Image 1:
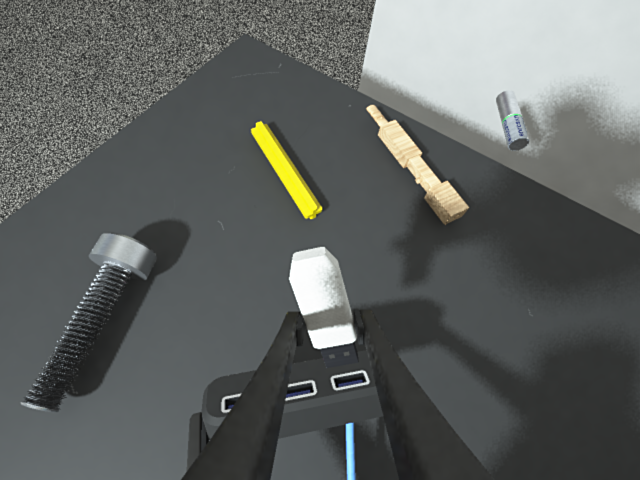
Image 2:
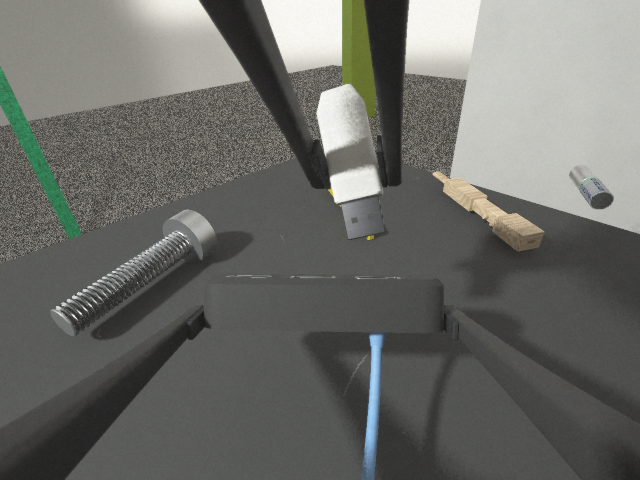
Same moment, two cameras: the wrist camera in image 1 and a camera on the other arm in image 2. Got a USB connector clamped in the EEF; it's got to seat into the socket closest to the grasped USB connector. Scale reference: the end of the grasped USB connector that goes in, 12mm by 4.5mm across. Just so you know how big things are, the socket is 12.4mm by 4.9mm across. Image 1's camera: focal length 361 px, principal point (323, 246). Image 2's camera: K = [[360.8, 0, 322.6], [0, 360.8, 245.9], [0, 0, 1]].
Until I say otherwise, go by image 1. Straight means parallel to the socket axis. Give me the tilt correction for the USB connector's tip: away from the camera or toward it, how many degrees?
Toward the camera, 2.7°
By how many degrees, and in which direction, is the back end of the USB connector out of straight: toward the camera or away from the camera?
2.7°, toward the camera
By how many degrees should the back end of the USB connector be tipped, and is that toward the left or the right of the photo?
11.7°, toward the right.
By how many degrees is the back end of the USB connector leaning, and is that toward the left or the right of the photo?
11.7°, toward the left.
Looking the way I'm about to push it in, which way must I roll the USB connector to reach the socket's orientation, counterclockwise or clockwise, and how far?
Counterclockwise, 11.7°.
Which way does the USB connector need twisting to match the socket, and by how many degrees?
Counterclockwise, 11.7°
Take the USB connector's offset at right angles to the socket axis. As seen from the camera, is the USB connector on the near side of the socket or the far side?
near
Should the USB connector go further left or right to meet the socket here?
right
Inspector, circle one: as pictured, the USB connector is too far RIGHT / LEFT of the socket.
Left
